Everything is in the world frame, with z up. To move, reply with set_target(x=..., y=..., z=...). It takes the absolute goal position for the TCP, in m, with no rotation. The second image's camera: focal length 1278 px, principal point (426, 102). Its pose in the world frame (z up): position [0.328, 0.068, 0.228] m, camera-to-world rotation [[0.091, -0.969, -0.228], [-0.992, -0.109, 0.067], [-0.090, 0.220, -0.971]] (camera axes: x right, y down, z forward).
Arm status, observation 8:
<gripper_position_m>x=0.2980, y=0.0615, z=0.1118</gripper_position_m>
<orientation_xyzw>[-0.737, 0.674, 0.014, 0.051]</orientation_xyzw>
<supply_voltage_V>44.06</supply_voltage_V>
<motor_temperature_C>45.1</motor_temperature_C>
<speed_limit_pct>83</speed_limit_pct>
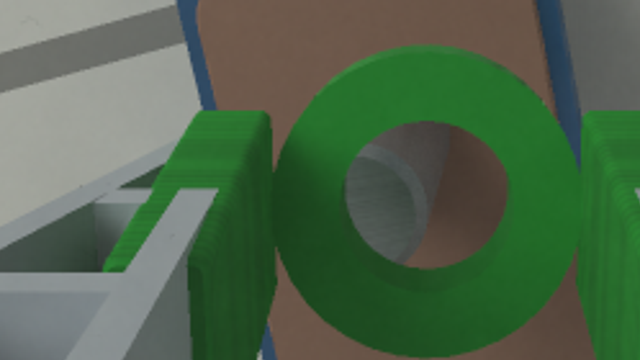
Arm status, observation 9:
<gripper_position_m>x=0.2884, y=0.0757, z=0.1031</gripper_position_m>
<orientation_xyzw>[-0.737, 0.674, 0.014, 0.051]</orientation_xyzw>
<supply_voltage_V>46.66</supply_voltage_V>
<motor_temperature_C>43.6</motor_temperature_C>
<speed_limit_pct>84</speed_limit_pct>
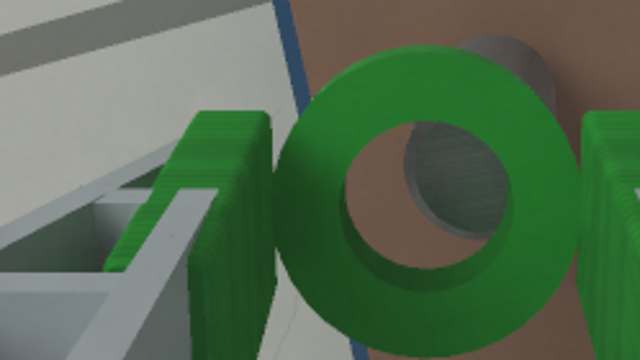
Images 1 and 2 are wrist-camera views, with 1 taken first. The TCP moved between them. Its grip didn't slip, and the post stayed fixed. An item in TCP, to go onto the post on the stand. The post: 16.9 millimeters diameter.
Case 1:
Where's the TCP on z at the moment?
0.1031 m
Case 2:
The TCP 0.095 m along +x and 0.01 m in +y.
set_target(x=0.3834, y=0.0857, z=0.1031)
